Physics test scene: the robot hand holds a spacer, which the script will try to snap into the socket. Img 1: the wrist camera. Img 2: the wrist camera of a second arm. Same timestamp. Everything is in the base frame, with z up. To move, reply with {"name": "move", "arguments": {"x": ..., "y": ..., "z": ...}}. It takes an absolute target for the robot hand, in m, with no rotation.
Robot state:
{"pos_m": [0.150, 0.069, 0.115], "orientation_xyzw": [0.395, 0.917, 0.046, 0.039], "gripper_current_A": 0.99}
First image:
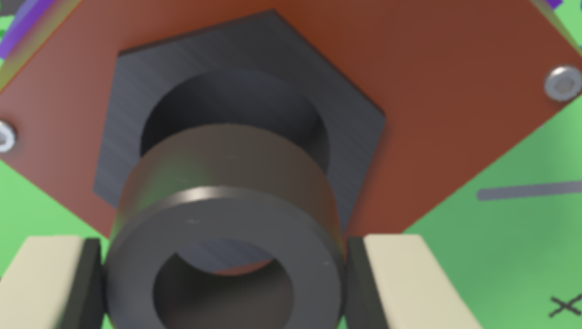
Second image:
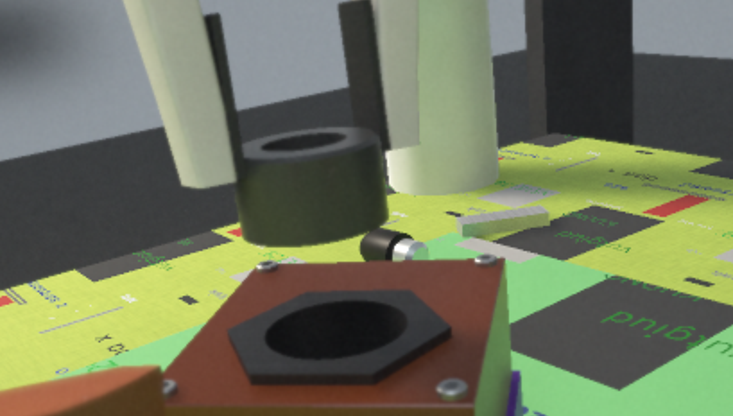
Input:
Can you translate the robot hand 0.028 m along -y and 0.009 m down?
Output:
{"name": "move", "arguments": {"x": 0.150, "y": 0.041, "z": 0.106}}
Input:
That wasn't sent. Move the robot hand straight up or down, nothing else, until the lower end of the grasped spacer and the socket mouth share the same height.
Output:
{"name": "move", "arguments": {"x": 0.150, "y": 0.069, "z": 0.087}}
